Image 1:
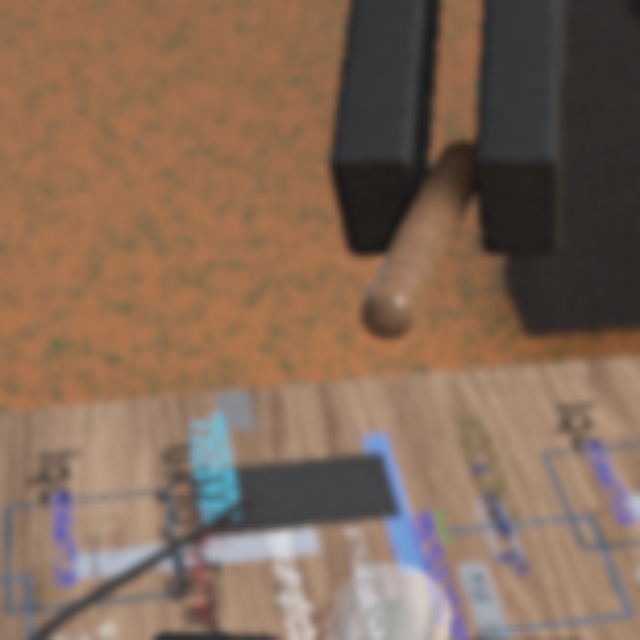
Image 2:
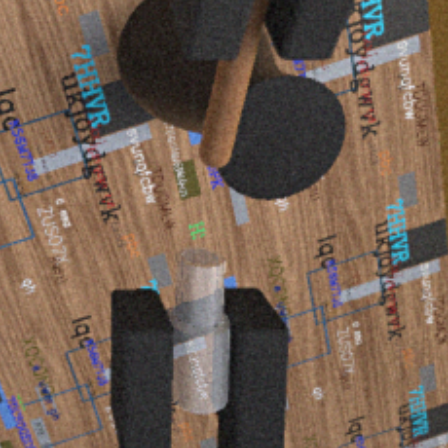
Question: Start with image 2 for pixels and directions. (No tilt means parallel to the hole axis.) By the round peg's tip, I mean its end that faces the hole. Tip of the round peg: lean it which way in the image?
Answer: Right
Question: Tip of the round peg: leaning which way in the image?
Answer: Left
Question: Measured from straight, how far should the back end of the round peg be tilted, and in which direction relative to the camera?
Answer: 7°, away from the camera
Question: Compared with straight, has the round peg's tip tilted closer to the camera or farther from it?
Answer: Farther from the camera.
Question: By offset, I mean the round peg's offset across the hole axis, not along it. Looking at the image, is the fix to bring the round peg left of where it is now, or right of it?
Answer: The fix is to bring it left.
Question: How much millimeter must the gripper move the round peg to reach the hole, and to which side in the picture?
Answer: 2 mm to the left
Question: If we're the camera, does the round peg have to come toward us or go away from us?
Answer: away from us
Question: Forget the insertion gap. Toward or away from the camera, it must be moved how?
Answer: Away from the camera
